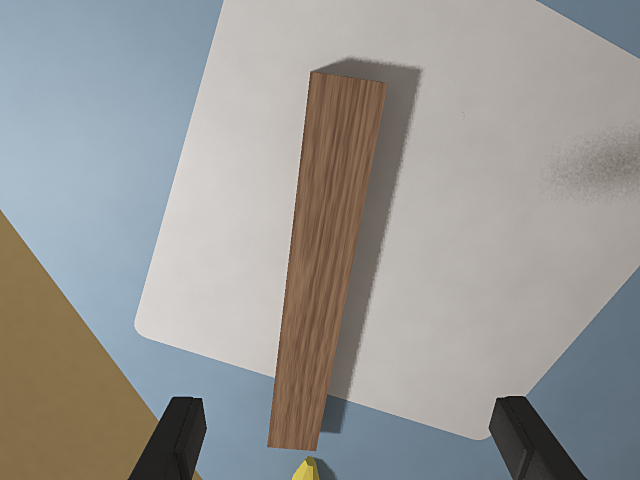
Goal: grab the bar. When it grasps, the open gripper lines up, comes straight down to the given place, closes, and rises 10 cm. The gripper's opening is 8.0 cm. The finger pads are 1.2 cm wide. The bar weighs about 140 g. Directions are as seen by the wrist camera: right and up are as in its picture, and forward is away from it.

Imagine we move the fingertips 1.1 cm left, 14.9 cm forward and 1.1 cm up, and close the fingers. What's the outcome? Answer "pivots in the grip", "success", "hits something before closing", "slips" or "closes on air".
success

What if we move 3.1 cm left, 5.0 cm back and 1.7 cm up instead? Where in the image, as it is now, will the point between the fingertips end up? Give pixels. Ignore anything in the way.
(166, 454)

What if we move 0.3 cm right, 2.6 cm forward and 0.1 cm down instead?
(353, 381)
